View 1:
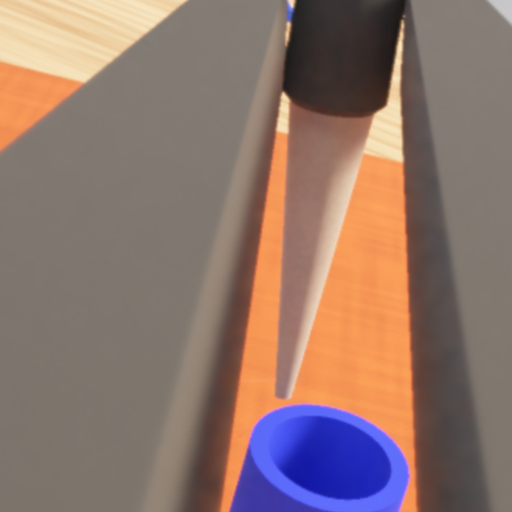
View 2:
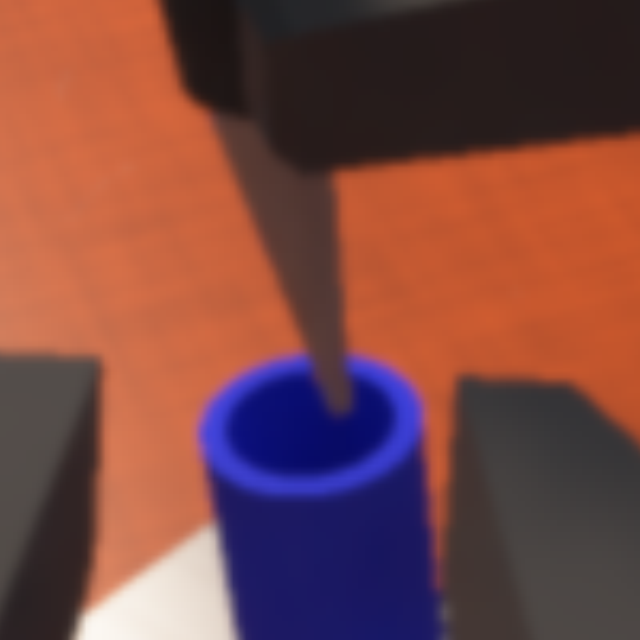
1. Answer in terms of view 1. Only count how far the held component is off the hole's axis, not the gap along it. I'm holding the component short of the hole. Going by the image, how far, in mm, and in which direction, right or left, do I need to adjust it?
7.2 mm, right
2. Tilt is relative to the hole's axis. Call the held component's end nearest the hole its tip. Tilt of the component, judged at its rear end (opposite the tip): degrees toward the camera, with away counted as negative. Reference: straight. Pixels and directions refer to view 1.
-5°
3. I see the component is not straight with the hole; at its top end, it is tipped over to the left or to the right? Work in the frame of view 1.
It is tipped to the left.
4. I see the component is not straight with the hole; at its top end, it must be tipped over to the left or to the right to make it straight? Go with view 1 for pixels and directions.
It must be tipped to the right.
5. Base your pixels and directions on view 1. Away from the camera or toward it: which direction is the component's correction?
Away from the camera.
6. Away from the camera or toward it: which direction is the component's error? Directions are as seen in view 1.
Toward the camera.
